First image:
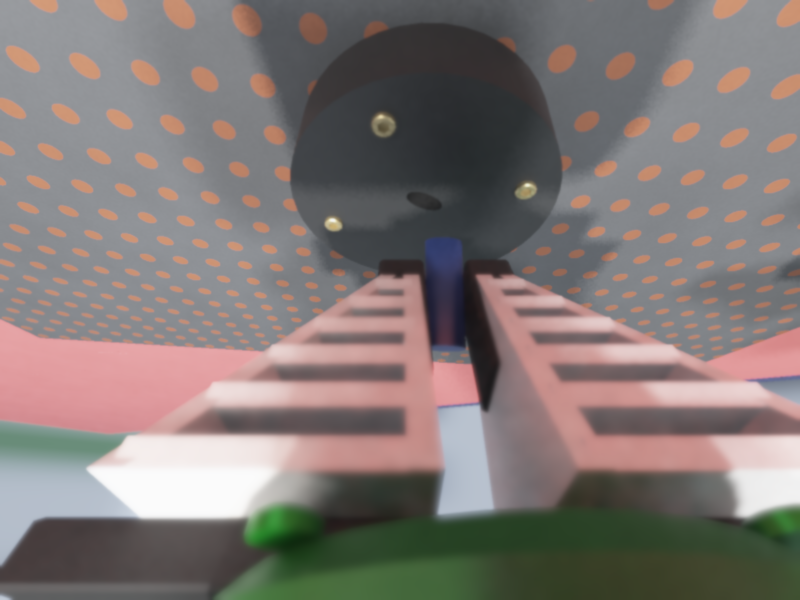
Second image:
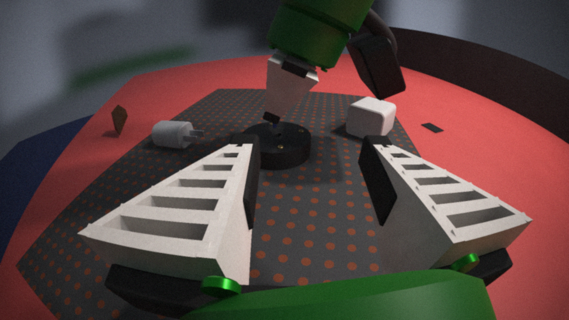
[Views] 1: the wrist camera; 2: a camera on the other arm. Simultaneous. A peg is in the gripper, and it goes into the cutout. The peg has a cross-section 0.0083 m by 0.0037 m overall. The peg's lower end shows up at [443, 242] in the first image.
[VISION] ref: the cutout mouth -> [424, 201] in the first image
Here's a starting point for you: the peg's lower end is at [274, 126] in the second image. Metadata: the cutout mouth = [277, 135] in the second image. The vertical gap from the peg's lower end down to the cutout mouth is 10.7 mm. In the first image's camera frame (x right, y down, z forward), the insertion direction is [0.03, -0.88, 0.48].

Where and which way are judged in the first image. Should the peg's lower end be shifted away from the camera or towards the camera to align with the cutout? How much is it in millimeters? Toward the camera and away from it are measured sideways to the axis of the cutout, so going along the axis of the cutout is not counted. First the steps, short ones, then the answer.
The first image: tip at [443, 242], cutout at [424, 201]
The second image: tip at [274, 126], cutout at [277, 135]
Let g be the gap along the axis, d the offset away from the first image's camera, and s the offset to the right in the first image
s ≈ 4.3 mm
In the first image it looks 9.1 mm out along the axis: 0.72 g + 0.69 d - 0.02 s = 9.1
In the second image it looks -2.3 mm across the axis (right is positive): -1.0 d - 0.03 s = -2.3
Solving: g = 10.7 mm, d = 2.2 mm
Answer: Towards, 2.2 mm
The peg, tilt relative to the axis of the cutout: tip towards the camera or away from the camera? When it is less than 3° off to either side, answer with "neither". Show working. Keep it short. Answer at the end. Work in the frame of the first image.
If it were straight, the peg would be seen about 52° from end-on
It's seen about 54° from end-on
Its rear end leans 54 - 52 = 2° away from the camera, so its tip points towards the camera
Answer: neither
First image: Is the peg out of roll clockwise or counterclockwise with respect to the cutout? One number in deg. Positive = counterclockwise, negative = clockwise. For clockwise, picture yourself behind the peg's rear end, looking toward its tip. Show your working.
Across its tip, its midline runs from [426, 241] to [461, 242]
Matched to the cutout, that would run from [428, 236] to [458, 247]
So it's rolled about 26° counterclockwise
Answer: +26
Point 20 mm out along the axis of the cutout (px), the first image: [424, 271]
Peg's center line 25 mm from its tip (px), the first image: [445, 345]
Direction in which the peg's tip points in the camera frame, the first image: [0.04, -0.90, 0.44]
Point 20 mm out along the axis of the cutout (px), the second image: [277, 114]
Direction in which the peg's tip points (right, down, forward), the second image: [0.04, 0.85, 0.52]
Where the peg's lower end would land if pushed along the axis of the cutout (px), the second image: [275, 137]
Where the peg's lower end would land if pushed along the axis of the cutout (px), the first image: [442, 207]
